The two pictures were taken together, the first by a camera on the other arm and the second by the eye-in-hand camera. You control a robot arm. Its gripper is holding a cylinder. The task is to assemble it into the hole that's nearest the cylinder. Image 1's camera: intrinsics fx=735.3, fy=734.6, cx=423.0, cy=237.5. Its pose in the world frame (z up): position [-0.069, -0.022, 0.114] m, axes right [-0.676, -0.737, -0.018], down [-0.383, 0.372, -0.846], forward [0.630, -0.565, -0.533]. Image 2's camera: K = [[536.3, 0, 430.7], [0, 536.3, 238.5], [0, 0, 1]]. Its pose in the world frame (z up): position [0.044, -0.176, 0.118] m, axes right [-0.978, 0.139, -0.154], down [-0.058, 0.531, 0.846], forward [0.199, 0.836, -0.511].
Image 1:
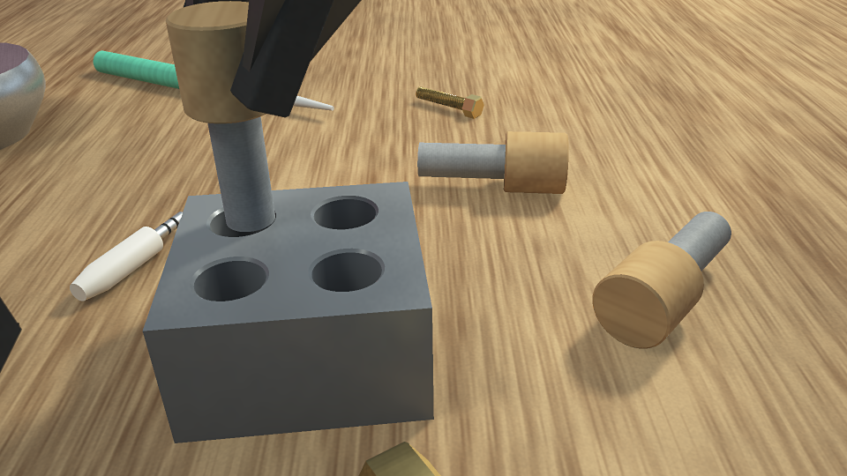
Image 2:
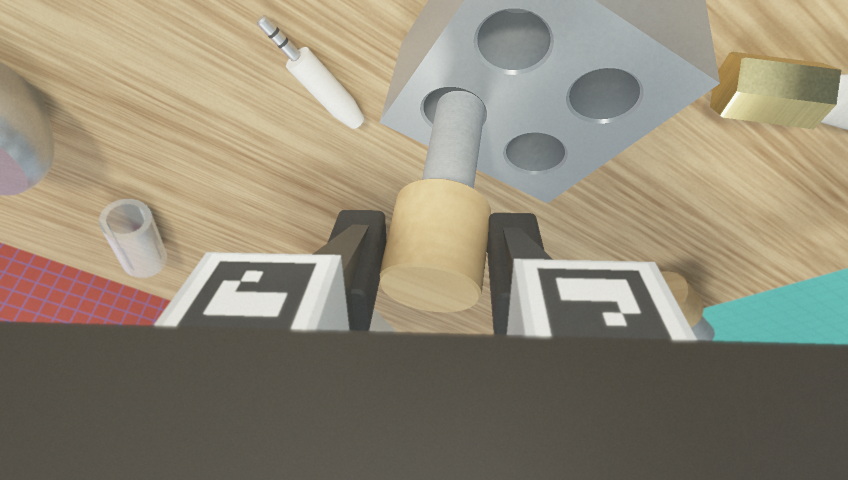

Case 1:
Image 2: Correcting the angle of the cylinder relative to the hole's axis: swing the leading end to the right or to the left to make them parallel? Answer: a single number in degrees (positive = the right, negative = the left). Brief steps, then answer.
Leading end at (460, 109)
30 mm back along its center line: (441, 217)
If it were straight, that would be at (441, 217)
The difference has a component of 0.0 px to the left
At about 5.02 px/mm, that's 0.0 / 5.02 = 0.0 mm
Its tail end leans asin(0.0 / 30) = 0° that way
Answer: 0
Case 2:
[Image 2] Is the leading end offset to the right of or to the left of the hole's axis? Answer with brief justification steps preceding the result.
Leading end at (460, 109), hole at (453, 112)
Gap along the axis ≈ 0.2 mm
Pushed straight in, it lands at (460, 108)
Its miss has a component of 6.6 px to the right
Scale that way ≈ 4.36 px/mm
Offset = 6.6 / 4.36 = 1.5 mm
Answer: Right
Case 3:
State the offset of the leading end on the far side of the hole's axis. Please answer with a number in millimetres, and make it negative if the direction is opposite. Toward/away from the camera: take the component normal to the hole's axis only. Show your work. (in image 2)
Image 2: leading end at (460, 109), hole at (453, 112)
Image 1: leading end at (250, 219), hole at (241, 218)
Let g be the gap along the axis, d the offset away from image 2's camera, and s the offset to the right in image 2
s ≈ 1.5 mm
In image 2 it looks -1.1 mm out along the axis: 0.72 g + 0.7 d - 0.01 s = -1.1
In image 1 it looks 2.0 mm across the axis (right is positive): -0.97 d + 0.22 s = 2.0
Solving: g = 0.2 mm, d = -1.7 mm
Answer: -1.7
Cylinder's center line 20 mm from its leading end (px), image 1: (237, 138)
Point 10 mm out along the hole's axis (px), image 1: (234, 180)
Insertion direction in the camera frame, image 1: [0.02, 0.85, 0.53]
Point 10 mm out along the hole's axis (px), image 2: (447, 145)
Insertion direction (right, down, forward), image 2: [0.15, -0.85, 0.51]
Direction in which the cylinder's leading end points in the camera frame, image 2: [0.15, -0.85, 0.51]
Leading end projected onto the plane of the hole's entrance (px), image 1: (251, 219)
